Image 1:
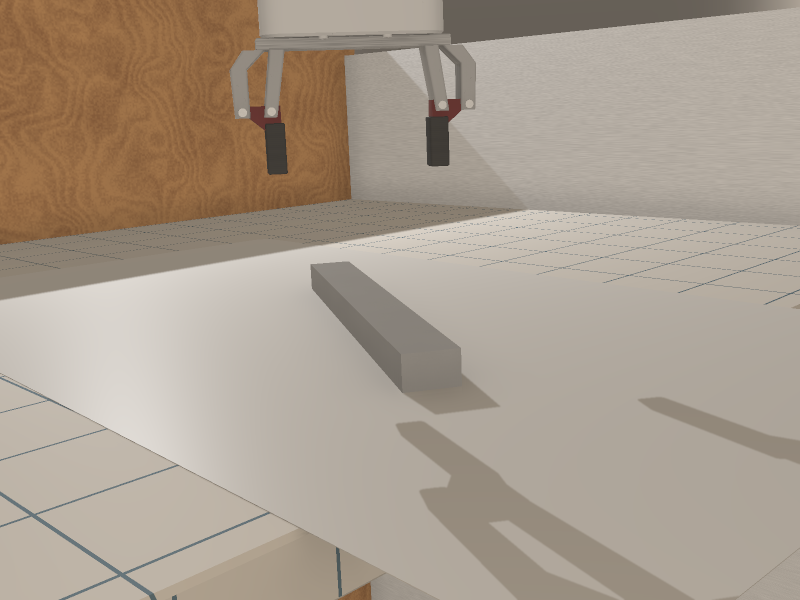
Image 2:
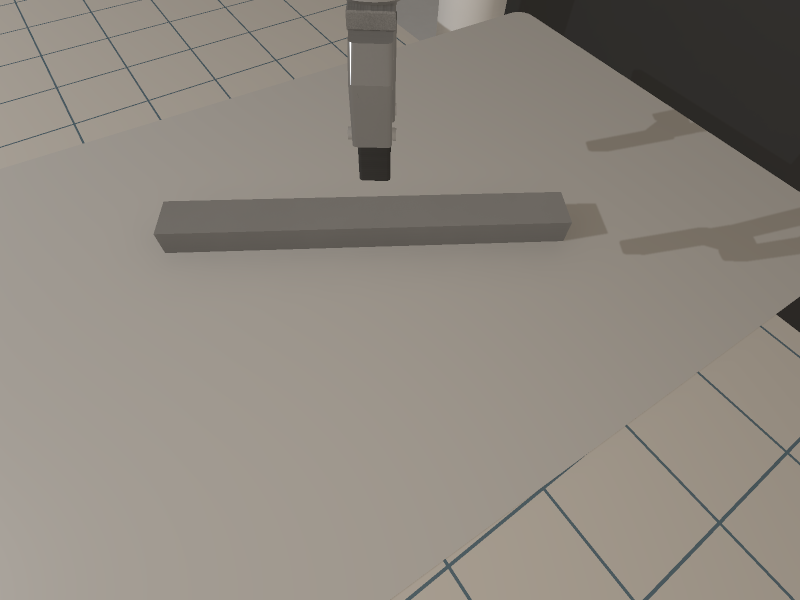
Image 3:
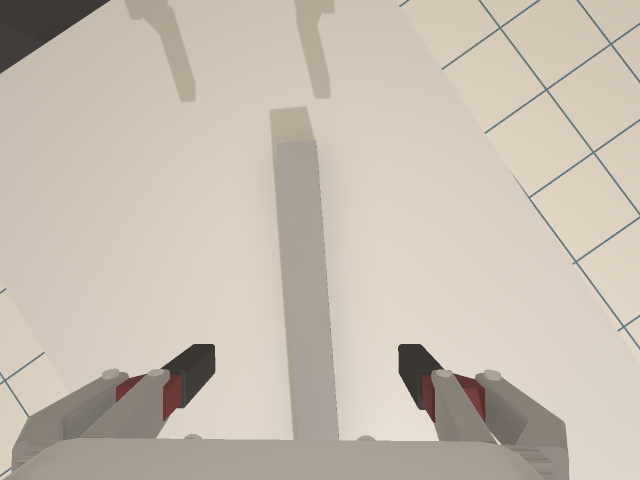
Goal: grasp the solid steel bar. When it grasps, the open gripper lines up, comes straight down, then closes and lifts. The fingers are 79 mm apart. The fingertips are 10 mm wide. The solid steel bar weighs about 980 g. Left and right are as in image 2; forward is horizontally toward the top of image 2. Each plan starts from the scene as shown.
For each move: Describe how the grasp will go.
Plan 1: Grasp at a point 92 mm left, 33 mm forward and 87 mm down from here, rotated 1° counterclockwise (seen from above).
A finger hits the solid steel bar on the way in.
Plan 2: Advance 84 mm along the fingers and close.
It's held firmly, and lifts cleanly.
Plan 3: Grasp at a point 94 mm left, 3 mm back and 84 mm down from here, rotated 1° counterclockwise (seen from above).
It swings in the fingers, since they grip too far from its center of mass.
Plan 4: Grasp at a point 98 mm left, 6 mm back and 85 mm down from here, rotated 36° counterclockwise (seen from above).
It swings in the fingers, since they grip too far from its center of mass.
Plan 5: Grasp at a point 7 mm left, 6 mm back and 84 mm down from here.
It's held firmly, and lifts cleanly.
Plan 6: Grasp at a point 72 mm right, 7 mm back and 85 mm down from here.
It swings in the fingers, since they grip too far from its center of mass.
